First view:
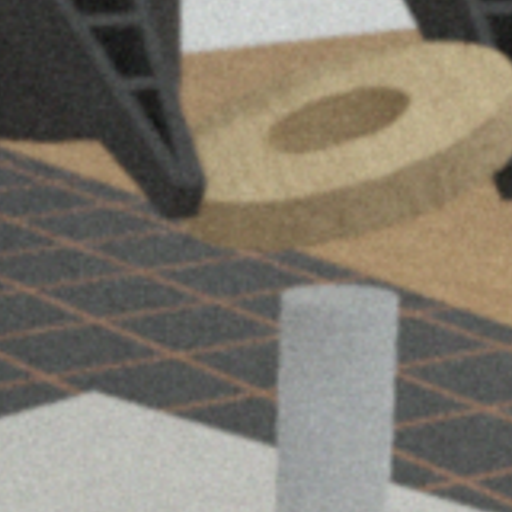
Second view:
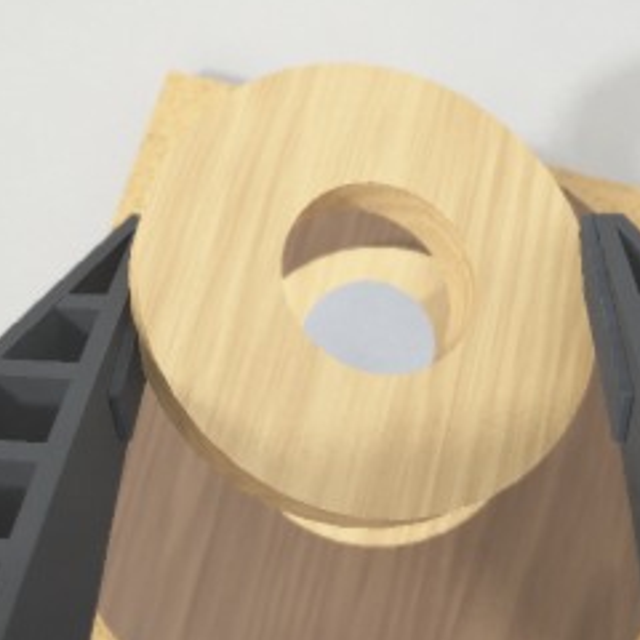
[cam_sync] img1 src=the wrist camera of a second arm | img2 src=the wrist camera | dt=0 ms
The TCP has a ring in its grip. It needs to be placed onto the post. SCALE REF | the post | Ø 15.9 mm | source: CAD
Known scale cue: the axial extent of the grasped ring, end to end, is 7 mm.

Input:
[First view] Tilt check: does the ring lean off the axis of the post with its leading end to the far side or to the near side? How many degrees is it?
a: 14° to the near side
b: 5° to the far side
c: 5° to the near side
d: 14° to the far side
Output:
d
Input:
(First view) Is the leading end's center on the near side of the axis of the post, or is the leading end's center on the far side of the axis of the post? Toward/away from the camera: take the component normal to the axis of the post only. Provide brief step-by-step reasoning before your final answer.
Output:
Leading end at (349, 168), post at (339, 295)
Gap along the axis ≈ 17.5 mm
Pushed straight on, it lands at (344, 297)
Its miss has a component of 2.3 px to the near side
Scale that way ≈ 1.35 px/mm
Offset = 2.3 / 1.35 = 1.7 mm
Answer: near side
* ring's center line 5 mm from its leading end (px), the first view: (340, 133)
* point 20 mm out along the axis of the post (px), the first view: (344, 147)
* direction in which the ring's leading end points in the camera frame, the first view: [0.31, 0.80, 0.51]
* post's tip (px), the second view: (366, 345)
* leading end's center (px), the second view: (359, 298)
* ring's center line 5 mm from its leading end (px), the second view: (375, 282)
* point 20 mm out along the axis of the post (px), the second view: (358, 311)
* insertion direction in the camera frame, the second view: [-0.03, 0.39, 0.92]
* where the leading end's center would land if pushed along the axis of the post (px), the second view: (366, 330)
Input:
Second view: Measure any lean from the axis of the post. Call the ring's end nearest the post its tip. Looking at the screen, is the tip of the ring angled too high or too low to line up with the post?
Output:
Too low
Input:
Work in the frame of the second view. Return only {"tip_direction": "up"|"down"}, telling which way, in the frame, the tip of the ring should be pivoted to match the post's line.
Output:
{"tip_direction": "up"}
